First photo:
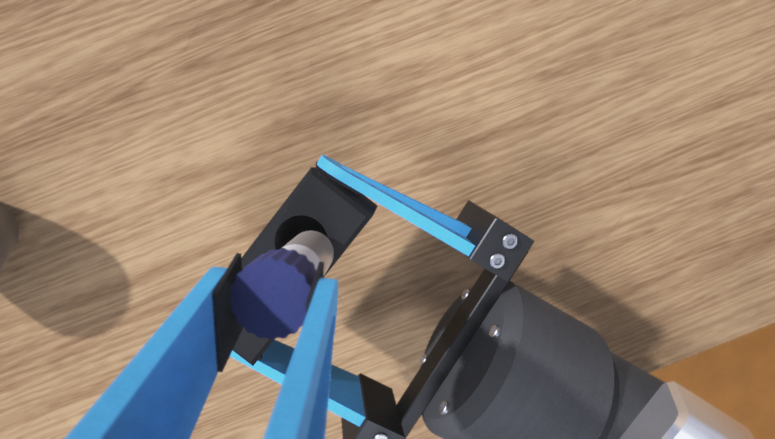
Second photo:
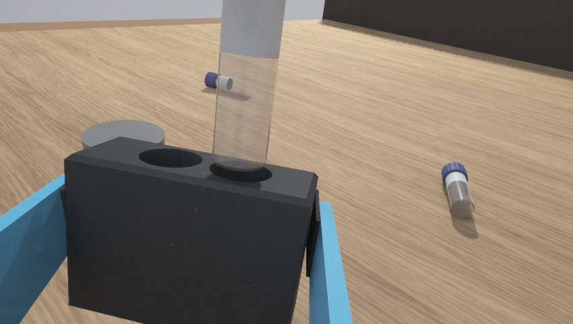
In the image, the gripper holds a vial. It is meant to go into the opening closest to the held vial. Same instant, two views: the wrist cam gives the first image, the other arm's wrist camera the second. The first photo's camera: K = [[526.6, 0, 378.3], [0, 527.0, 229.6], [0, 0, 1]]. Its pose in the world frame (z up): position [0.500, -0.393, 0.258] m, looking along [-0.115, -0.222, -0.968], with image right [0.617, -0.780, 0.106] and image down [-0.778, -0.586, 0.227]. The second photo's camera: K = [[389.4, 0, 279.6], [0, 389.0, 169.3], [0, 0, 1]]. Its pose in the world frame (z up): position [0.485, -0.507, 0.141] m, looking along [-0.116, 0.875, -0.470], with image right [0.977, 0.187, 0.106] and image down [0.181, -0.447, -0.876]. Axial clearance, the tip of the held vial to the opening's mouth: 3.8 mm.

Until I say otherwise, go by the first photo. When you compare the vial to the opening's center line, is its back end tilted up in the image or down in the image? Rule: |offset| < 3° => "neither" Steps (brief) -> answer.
Leading end at (311, 252)
50 mm back along its center line: (277, 291)
If it were straight, that would be at (276, 287)
The difference has a component of 4.5 px down in the image
At about 4.3 px/mm, that's 4.5 / 4.3 = 1.0 mm
Its back end leans asin(1.0 / 50) = 1° that way, so its leading end points up in the image
Final answer: neither
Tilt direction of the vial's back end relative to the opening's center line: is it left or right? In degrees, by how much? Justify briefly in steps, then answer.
Leading end at (311, 252)
50 mm back along its center line: (277, 291)
If it were straight, that would be at (276, 287)
The difference has a component of 1.3 px right
At about 4.35 px/mm, that's 1.3 / 4.35 = 0.3 mm
Its back end leans asin(0.3 / 50) = 0° that way
Final answer: 0°
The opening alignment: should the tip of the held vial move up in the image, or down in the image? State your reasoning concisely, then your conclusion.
Leading end at (311, 252), opening at (301, 242)
Gap along the axis ≈ 3.8 mm
Pushed straight in, it lands at (313, 250)
Its miss has a component of 8.2 px down in the image
Scale that way ≈ 3.01 px/mm
Offset = 8.2 / 3.01 = 2.7 mm
Final answer: Up
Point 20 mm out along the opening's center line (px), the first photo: (288, 251)
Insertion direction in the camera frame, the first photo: [0.04, -0.12, 0.99]
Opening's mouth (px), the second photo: (241, 170)
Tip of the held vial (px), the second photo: (239, 162)
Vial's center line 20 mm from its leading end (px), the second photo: (246, 87)
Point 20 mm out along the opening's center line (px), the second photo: (249, 99)
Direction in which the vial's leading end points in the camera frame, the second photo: [-0.12, 0.94, 0.32]
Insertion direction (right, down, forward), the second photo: [-0.14, 0.94, 0.31]
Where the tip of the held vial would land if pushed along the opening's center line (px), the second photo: (237, 176)
